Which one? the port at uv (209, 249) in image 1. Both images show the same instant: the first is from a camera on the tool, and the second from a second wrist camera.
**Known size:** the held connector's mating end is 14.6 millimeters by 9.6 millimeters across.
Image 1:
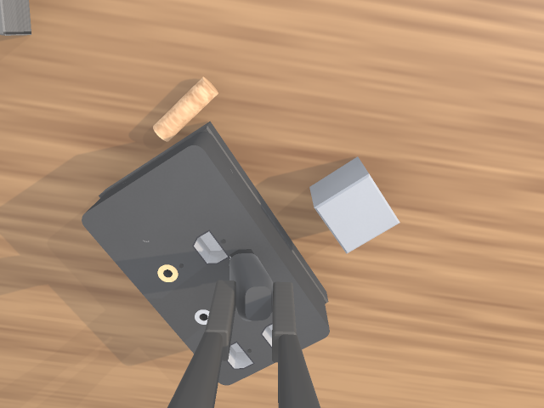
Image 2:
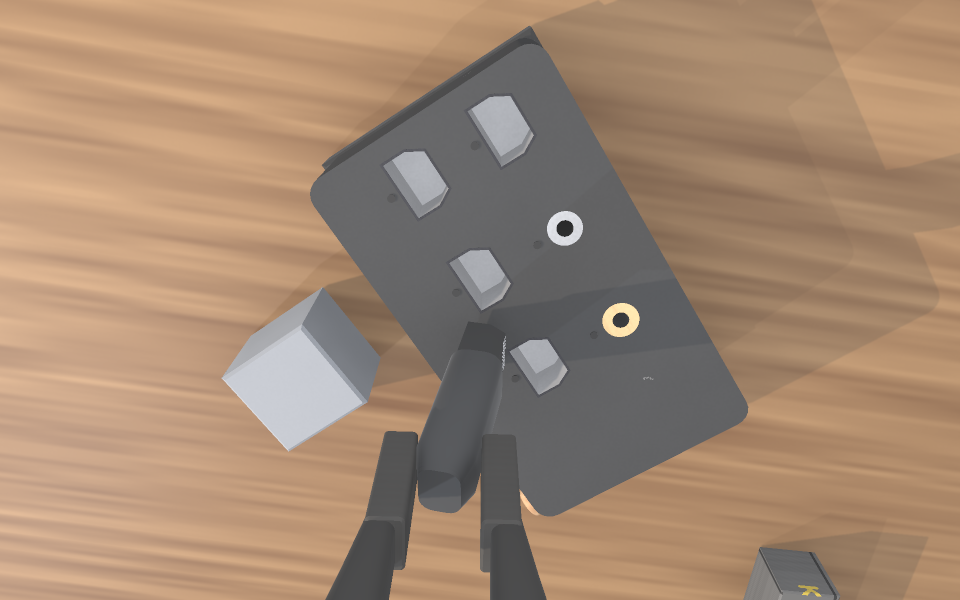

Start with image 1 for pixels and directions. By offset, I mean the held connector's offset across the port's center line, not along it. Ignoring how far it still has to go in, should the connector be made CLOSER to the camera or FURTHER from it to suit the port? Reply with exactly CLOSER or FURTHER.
CLOSER
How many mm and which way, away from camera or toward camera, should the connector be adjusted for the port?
3 mm toward the camera.
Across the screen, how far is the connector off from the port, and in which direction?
15 mm to the right
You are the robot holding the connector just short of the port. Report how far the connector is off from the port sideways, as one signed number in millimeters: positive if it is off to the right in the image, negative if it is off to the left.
+15 mm
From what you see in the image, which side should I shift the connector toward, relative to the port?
The left
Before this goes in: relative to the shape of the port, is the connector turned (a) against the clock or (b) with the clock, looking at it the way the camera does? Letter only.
b
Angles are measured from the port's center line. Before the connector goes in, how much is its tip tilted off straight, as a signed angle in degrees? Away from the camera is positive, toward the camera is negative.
+16°
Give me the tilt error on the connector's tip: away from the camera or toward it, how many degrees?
Away from the camera, 16°
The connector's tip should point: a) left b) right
b
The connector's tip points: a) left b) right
a
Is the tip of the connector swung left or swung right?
It's swung left.
